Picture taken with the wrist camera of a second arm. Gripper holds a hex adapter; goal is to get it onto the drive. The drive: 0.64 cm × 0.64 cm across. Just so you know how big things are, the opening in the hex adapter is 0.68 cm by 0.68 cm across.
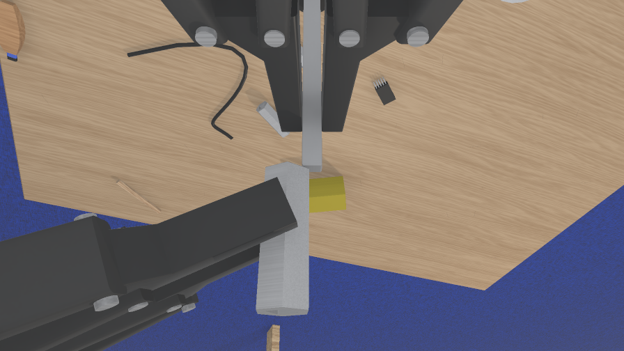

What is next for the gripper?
Swing the hex adapter's tail end 7° away from the viewer, pivoting on its leading end. Twist it 26° clockwise, as seen from its tail end. Shift the hex adapter 8 mm to the right and 2 mm toward the viewer. Then push it straight on.

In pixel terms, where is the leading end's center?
(287, 173)

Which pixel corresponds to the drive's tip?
(312, 168)

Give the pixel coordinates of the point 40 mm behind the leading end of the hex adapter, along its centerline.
(282, 303)

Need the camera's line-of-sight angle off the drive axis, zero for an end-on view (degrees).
67°

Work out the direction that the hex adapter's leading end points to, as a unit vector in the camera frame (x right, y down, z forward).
[0.00, -0.88, 0.47]

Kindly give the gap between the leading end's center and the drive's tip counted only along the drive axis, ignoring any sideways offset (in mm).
1 mm

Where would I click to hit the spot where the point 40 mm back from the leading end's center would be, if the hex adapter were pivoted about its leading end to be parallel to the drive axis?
(283, 305)

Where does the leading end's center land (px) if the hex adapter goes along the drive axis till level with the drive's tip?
(287, 170)

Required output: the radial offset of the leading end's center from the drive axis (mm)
8 mm
